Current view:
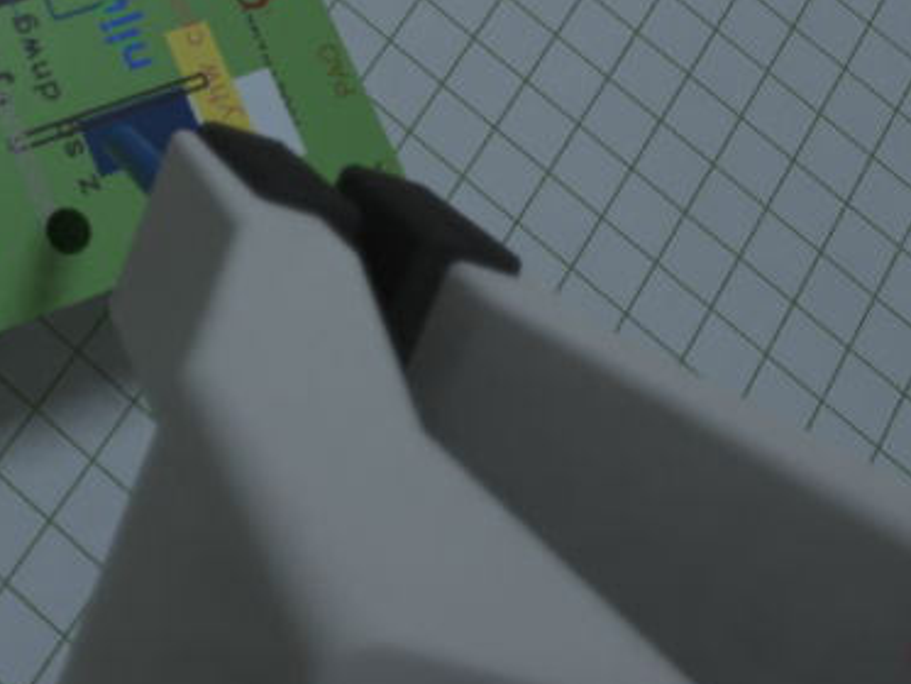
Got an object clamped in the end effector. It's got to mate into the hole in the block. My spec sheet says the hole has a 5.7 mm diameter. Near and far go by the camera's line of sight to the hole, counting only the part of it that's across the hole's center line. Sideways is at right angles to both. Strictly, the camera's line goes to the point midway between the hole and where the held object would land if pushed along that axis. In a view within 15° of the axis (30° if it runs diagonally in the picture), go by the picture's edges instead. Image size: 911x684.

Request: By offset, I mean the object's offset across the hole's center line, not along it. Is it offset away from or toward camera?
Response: Away

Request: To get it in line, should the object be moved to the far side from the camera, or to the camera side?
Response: To the camera side, 4.0 mm.

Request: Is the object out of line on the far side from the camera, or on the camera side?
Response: On the far side from the camera, 4.0 mm.

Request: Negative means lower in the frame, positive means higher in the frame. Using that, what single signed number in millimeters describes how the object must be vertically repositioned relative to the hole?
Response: -6.7 mm

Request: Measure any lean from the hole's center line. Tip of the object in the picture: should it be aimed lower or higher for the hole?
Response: lower

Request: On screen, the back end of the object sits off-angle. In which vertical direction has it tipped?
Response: Down

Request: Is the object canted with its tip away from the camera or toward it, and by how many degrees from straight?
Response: Tip away from the camera, 20°

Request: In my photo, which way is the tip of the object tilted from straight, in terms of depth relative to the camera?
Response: Away from the camera

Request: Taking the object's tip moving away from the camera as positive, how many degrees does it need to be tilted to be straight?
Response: -20°
